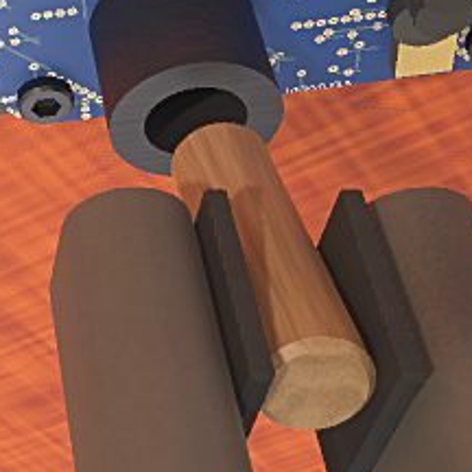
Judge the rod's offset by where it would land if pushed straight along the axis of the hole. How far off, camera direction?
3.5 mm too close to the camera.

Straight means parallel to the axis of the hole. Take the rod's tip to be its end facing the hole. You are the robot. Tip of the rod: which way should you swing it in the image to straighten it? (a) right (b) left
a

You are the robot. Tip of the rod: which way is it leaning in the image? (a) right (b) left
b

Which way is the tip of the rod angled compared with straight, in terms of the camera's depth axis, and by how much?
Away from the camera, 17°

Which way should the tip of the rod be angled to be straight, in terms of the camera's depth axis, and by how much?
Toward the camera, 17°

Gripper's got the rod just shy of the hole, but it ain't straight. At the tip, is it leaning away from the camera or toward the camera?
Away

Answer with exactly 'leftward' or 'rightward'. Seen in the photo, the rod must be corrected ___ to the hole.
leftward
